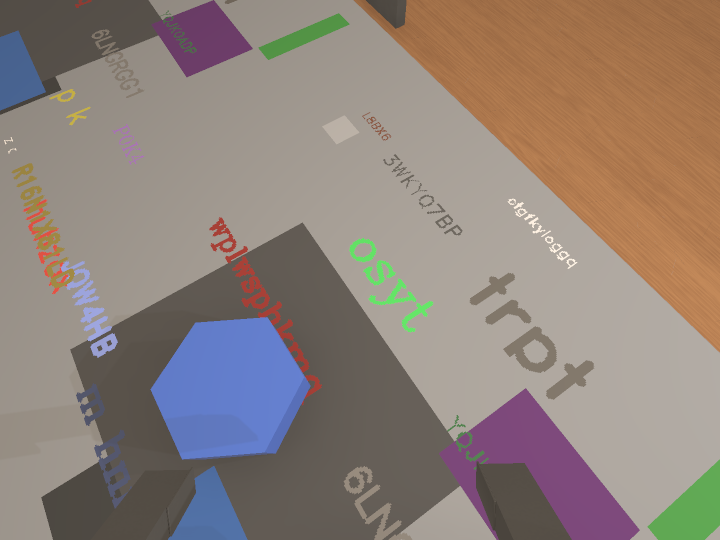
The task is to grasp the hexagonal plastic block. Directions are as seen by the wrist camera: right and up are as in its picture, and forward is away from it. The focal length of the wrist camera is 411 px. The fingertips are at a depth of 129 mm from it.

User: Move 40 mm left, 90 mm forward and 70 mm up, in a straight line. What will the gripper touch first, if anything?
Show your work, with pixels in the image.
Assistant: Path of the gripper's tip: (335, 477) to (270, 259)
Height above the table: 67 mm to 16 mm
Nothing is in the way.
Answer: Nothing

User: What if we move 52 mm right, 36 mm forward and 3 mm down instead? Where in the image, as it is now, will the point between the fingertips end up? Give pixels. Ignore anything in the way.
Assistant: (471, 438)

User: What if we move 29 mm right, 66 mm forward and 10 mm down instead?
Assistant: (405, 427)
